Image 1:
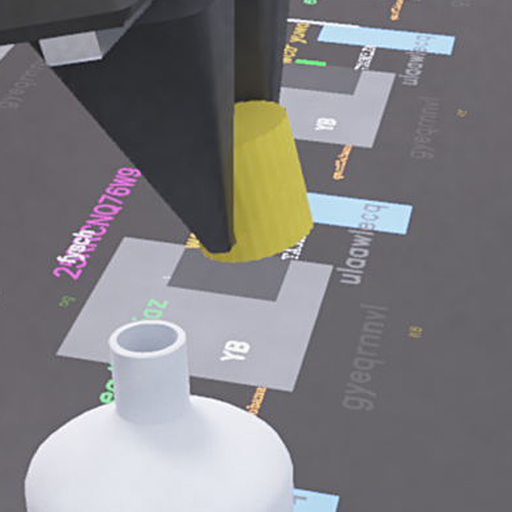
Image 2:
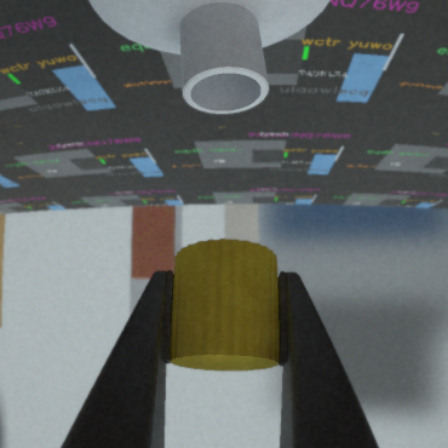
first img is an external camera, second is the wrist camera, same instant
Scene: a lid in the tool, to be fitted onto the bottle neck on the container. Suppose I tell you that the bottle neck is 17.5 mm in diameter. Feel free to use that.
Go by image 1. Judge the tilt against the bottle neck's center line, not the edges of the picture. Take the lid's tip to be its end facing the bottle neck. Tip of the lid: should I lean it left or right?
Left.
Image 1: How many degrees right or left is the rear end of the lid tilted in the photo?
11° left.
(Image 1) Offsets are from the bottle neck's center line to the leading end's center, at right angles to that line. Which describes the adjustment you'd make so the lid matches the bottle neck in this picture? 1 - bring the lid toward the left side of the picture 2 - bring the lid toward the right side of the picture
1
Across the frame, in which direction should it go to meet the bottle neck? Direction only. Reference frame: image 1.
left
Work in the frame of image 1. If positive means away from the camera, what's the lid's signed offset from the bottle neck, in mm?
-10.8 mm
